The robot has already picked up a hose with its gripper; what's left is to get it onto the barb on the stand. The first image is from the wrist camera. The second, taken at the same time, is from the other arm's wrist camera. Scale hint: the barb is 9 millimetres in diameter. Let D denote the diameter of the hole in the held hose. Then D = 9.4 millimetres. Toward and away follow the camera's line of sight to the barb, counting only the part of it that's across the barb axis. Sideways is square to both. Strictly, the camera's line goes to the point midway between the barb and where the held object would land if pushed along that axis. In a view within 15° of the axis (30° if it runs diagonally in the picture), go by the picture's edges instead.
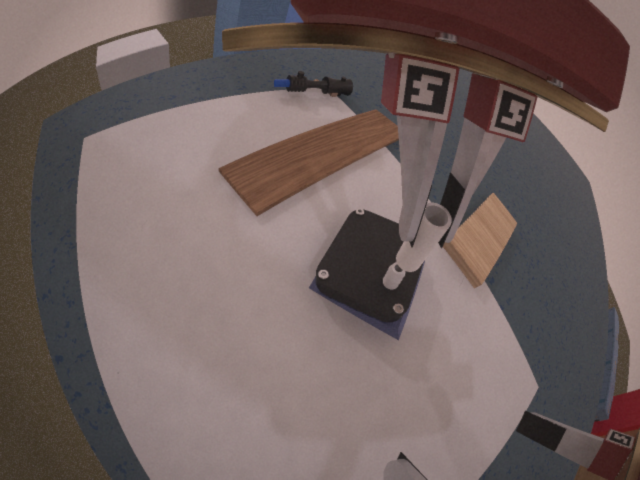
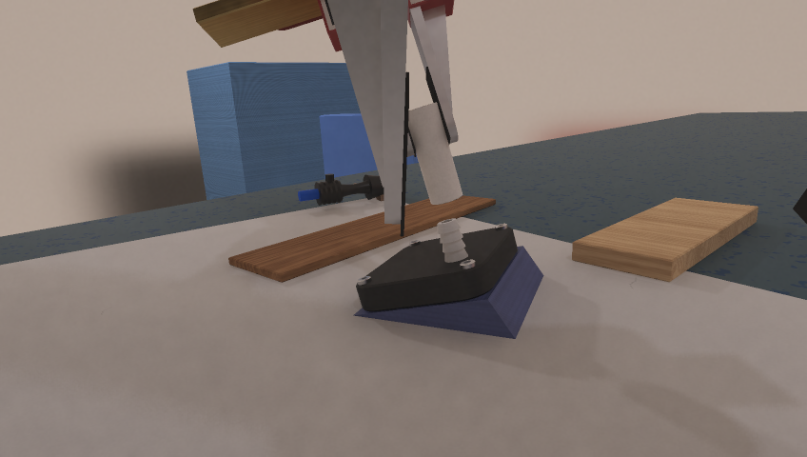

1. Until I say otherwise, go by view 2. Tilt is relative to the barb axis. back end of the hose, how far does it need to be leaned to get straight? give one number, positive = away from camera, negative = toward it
+5°
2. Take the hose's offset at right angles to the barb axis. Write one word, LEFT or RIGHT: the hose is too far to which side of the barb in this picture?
RIGHT
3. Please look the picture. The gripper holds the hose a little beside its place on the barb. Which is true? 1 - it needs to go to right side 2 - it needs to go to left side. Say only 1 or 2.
2
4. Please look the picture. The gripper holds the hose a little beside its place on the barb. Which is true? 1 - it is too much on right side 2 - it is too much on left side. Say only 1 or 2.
1
